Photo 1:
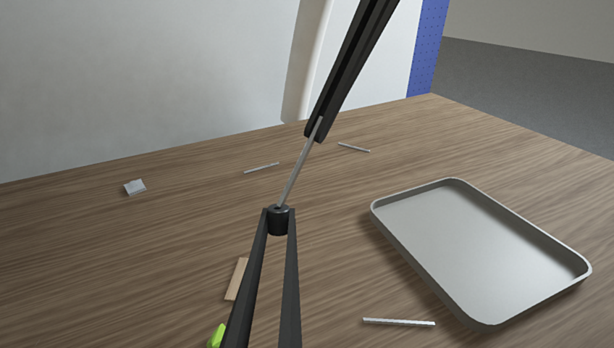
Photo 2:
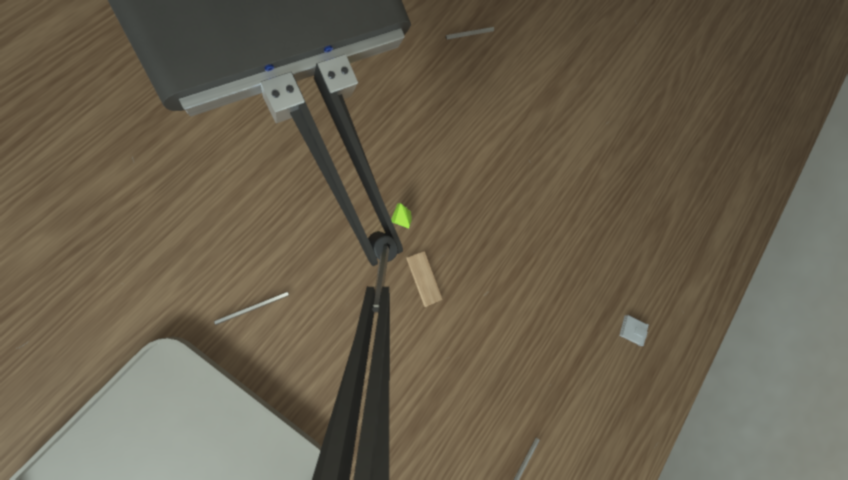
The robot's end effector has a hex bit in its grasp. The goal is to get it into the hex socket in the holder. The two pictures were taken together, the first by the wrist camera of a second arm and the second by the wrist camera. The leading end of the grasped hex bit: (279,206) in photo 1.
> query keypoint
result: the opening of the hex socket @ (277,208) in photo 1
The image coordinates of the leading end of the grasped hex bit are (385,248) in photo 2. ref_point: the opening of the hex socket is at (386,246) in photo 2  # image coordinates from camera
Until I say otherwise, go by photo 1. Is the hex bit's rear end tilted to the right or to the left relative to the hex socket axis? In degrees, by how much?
right, 26 deg
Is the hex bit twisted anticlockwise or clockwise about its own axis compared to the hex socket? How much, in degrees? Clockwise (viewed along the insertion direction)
Can't tell exactly from this view: somewhere between 41 deg clockwise and 8 deg clockwise. I'd look again from closer, or from another side.
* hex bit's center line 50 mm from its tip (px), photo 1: (314,133)
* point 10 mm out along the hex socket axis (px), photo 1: (276,193)
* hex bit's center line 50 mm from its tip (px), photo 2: (378,295)
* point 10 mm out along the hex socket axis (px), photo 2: (392,250)
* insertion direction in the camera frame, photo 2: [-0.39, -0.22, 0.89]
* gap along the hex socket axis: 1 mm
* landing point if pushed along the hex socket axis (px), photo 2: (384,248)
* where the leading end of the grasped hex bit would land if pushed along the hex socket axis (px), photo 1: (279,208)
